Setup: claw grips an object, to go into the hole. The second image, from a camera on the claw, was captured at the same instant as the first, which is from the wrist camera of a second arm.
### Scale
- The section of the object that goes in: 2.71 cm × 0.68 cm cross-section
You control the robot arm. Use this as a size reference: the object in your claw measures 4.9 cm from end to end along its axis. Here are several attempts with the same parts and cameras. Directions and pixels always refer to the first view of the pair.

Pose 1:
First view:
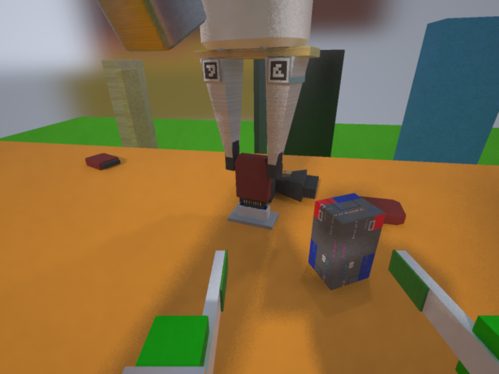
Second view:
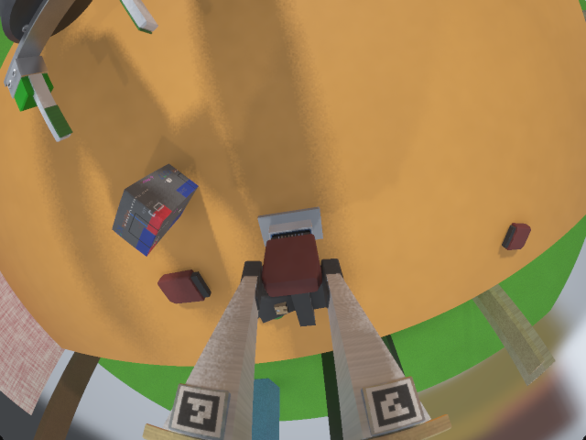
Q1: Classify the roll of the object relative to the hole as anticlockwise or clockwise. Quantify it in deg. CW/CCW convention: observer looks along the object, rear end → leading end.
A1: 0.0 deg
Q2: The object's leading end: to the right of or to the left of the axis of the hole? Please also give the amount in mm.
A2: 0 mm
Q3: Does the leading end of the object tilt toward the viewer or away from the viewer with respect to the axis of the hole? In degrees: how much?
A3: 0.1 deg away
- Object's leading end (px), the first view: [253, 203]
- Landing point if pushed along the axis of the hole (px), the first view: [253, 205]
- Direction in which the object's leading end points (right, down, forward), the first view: [0.02, 0.89, 0.45]

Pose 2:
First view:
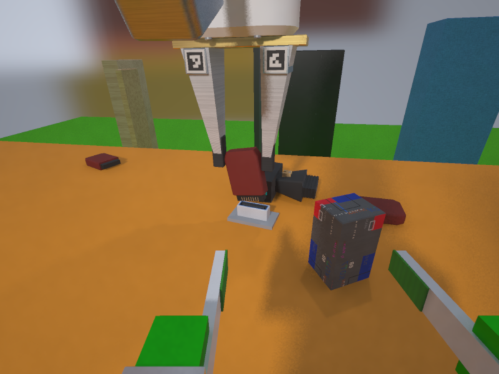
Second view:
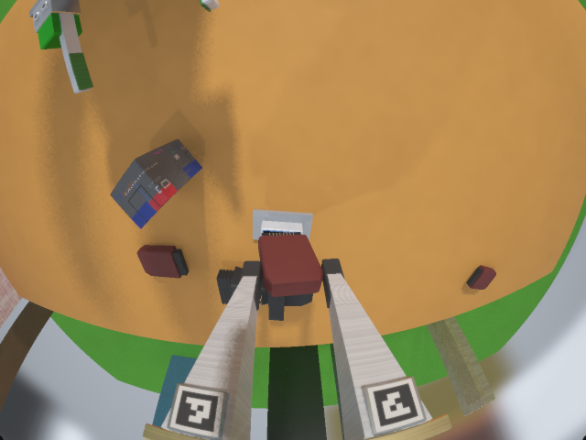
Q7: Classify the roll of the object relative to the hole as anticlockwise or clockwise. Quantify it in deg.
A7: 1.1 deg clockwise
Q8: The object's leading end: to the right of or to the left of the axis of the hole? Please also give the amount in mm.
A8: 2 mm left
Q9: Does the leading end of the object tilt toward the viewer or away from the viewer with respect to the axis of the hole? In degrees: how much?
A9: 4.5 deg toward
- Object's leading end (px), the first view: [251, 199]
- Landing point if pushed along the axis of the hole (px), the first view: [251, 208]
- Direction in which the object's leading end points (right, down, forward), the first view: [0.19, 0.91, 0.37]

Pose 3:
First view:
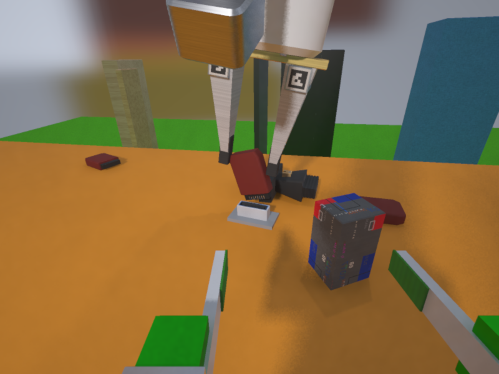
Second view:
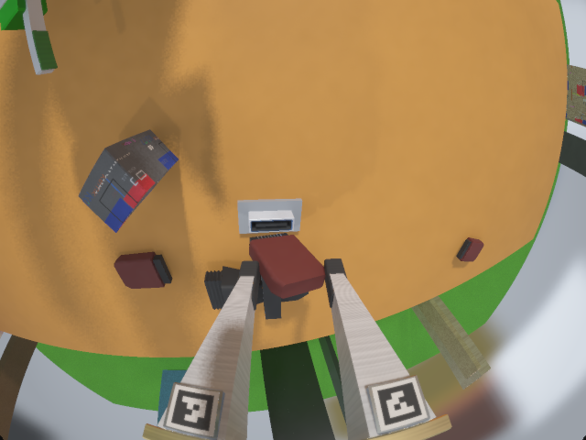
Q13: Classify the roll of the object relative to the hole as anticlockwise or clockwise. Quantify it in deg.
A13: 6.0 deg clockwise
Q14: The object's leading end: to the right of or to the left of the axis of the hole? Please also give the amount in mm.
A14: 5 mm right
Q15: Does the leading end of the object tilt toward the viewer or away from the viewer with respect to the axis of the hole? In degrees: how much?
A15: 5.7 deg toward
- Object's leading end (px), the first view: [258, 198]
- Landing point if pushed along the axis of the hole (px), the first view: [258, 202]
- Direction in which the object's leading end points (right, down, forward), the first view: [0.29, 0.90, 0.34]

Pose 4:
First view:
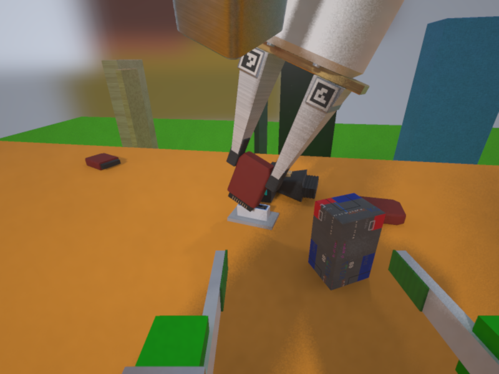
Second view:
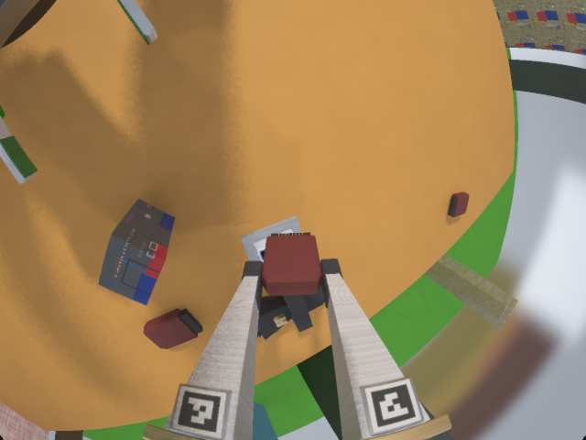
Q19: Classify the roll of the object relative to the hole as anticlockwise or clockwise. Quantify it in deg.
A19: 10.1 deg clockwise
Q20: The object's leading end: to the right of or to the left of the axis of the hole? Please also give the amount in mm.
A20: 12 mm left
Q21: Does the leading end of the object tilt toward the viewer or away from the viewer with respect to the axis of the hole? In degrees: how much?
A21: 6.8 deg away
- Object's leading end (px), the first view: [240, 202]
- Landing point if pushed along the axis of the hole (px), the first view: [240, 208]
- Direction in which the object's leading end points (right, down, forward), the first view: [-0.34, 0.79, 0.51]

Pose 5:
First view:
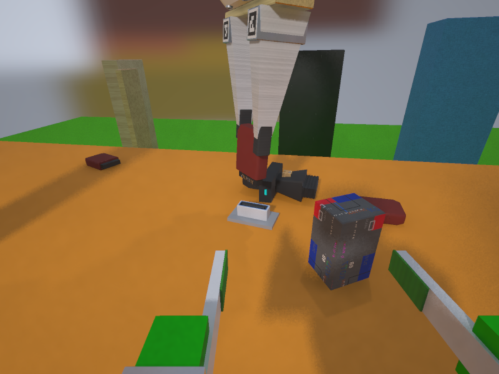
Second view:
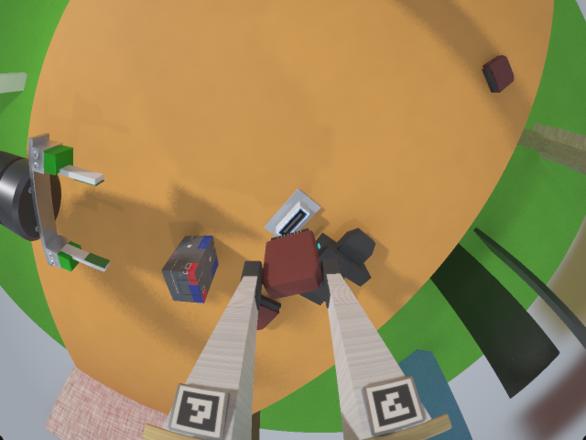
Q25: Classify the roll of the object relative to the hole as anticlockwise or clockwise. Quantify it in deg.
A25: 32.4 deg clockwise
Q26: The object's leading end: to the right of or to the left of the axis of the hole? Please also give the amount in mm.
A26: 3 mm left
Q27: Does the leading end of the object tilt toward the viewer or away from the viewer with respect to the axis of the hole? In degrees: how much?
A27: 0.3 deg toward
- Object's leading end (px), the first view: [249, 180]
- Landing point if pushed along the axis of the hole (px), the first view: [250, 207]
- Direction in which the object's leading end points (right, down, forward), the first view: [-0.07, 0.89, 0.44]

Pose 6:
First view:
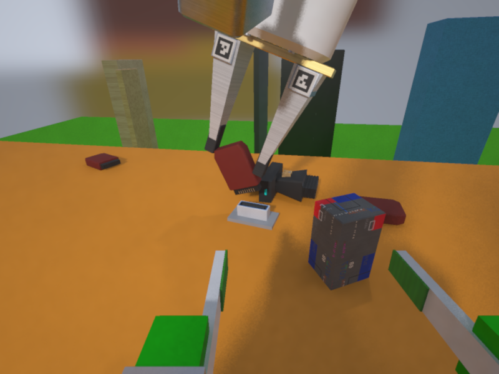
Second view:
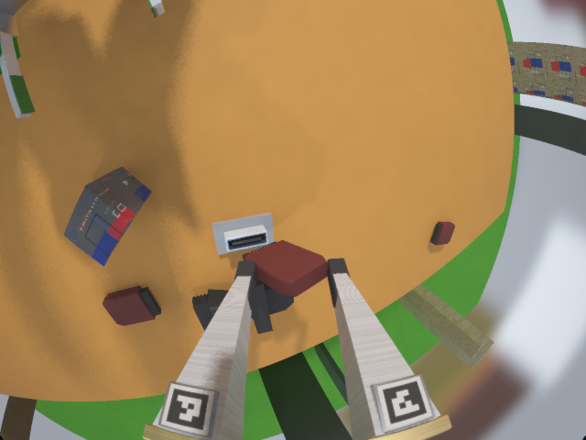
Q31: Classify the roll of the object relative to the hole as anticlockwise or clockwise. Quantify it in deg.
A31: 0.0 deg
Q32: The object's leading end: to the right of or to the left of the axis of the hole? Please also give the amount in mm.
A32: 5 mm left
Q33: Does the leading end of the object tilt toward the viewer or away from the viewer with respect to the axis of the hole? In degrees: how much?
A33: 2.1 deg toward
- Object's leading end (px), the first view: [248, 191]
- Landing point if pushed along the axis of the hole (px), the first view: [248, 203]
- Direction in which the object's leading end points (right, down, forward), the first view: [0.38, 0.84, 0.39]
